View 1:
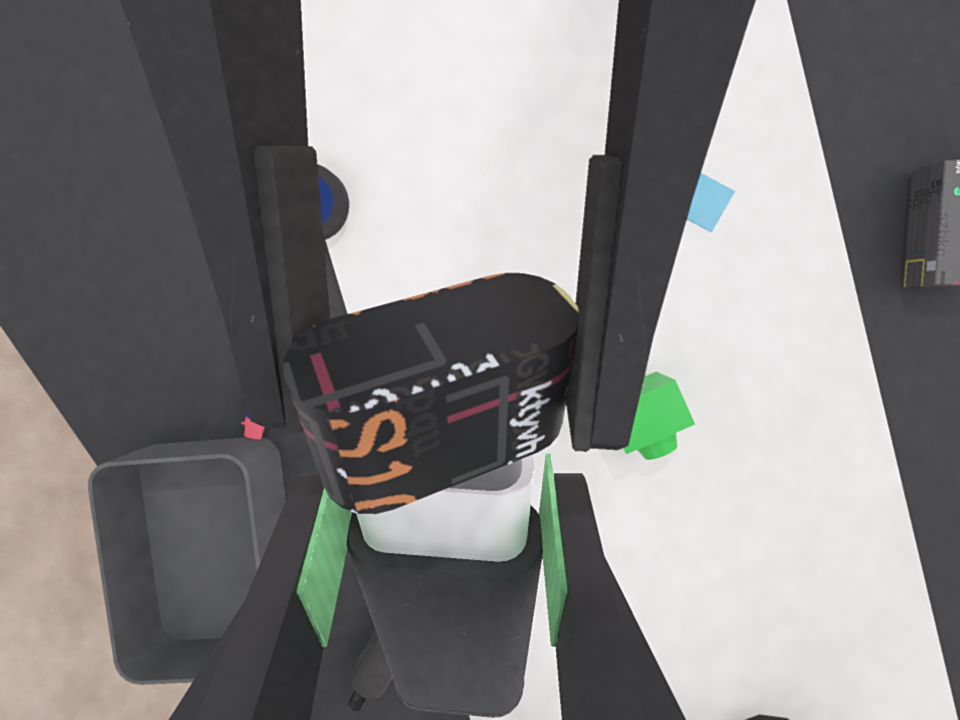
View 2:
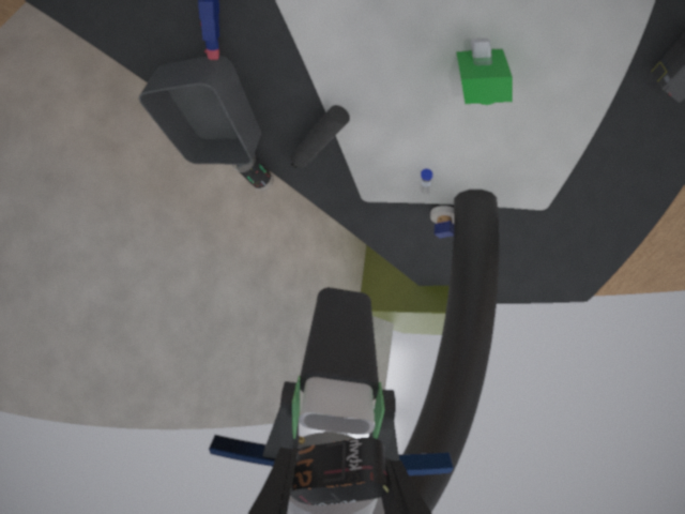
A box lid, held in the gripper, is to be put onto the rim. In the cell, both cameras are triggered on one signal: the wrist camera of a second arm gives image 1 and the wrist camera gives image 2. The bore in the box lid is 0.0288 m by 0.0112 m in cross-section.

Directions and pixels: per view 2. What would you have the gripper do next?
Roll the box lid 30° clockwise, as seen from its back end. Move the box lid 1.7 mm to the left and 3.9 mm toward the viewer. Then slide it straight on.
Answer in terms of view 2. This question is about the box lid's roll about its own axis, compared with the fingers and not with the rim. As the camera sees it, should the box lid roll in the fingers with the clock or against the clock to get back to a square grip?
with the clock
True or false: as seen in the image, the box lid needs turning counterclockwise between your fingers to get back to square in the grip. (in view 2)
False
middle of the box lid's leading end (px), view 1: (446, 438)
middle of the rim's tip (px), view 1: (438, 460)
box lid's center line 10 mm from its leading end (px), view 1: (442, 384)
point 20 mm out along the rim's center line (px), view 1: (428, 360)
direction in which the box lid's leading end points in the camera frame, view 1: [0.00, 0.73, 0.69]
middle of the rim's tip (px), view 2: (336, 424)
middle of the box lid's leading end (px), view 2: (340, 451)
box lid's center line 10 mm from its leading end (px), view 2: (339, 475)
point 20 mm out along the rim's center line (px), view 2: (334, 469)
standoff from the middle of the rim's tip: 9.9 mm
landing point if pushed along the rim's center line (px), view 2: (341, 431)
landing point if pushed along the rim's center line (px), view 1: (449, 482)
